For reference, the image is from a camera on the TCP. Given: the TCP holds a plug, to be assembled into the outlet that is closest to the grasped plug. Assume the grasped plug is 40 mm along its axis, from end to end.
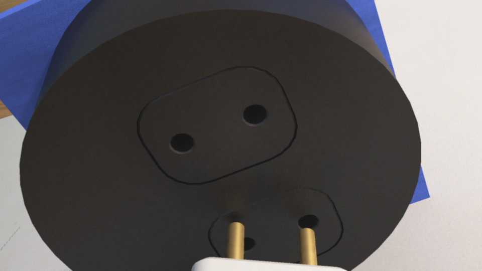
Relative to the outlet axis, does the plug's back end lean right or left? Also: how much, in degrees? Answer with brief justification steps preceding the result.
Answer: Tip at (271, 229)
10 mm back along its center line: (271, 259)
If it were straight, that would be at (276, 257)
The difference has a component of 4.9 px left
At about 3.9 px/mm, that's 4.9 / 3.9 = 1.3 mm
Its back end leans asin(1.3 / 10) = 7° that way, so its tip points right
Final answer: left, 7 degrees

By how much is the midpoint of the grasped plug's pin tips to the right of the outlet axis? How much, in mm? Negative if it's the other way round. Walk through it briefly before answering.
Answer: Tip at (271, 229), outlet at (276, 234)
Gap along the axis ≈ 2.8 mm
Pushed straight in, it lands at (270, 221)
Its miss has a component of 4.2 px left
Scale that way ≈ 3.62 px/mm
Offset = 4.2 / 3.62 = 1.2 mm
Final answer: -1.2

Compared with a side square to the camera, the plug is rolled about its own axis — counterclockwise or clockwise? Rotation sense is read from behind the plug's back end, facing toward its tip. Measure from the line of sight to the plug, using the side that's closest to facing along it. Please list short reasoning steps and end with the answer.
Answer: Across its tip, its midline runs from (228, 225) to (313, 232)
Square to the camera, that would run from (228, 229) to (314, 228)
So it's rolled about 8° clockwise
Final answer: clockwise

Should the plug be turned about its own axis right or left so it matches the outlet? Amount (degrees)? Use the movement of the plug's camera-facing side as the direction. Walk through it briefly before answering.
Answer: Across its tip, its midline runs from (228, 225) to (313, 232)
Matched to the outlet, that would run from (231, 238) to (312, 219)
So it's rolled about 28° right
Final answer: left, 28 degrees

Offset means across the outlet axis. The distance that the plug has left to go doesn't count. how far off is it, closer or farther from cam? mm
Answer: closer, 5.3 mm

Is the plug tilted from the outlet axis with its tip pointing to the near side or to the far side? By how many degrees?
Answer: near side, 2 degrees

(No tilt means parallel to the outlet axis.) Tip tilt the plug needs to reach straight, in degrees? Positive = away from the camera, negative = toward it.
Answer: +2°
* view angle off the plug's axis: 50 degrees
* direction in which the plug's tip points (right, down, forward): [0.03, -0.65, 0.76]
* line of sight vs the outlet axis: 48 degrees
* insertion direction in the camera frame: [-0.09, -0.60, 0.79]
